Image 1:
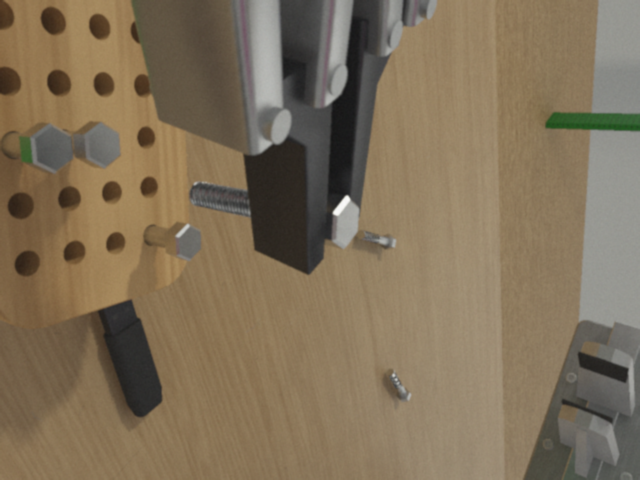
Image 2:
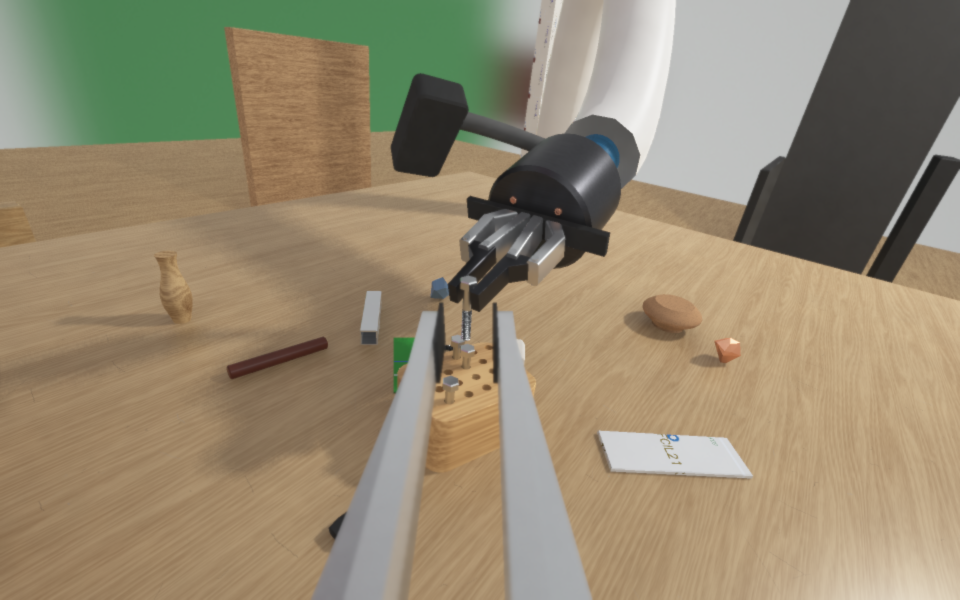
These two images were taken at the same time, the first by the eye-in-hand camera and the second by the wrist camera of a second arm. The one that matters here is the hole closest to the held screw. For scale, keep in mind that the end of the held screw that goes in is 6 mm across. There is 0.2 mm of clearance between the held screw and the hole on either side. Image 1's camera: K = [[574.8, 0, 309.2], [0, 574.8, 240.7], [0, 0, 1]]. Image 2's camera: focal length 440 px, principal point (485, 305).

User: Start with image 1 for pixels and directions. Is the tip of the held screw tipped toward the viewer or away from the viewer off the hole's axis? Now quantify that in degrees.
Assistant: 1° toward
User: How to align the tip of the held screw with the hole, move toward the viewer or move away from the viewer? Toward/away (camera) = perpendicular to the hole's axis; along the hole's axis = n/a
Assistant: Away
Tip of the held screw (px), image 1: (197, 193)
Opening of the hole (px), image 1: (112, 192)
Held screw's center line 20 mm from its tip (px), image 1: (264, 206)
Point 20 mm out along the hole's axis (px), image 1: (162, 200)
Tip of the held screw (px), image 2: (465, 338)
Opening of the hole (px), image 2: (458, 382)
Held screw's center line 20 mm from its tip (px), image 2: (467, 310)
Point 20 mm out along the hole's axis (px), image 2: (460, 357)
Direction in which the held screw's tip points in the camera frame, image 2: [-0.07, 0.86, 0.50]
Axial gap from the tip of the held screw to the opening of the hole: 33.1 mm
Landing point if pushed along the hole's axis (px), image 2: (461, 380)
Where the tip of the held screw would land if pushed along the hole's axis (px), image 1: (108, 181)
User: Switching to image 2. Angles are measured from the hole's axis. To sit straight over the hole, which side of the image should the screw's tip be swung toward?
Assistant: Left
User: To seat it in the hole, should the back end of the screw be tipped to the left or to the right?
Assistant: right
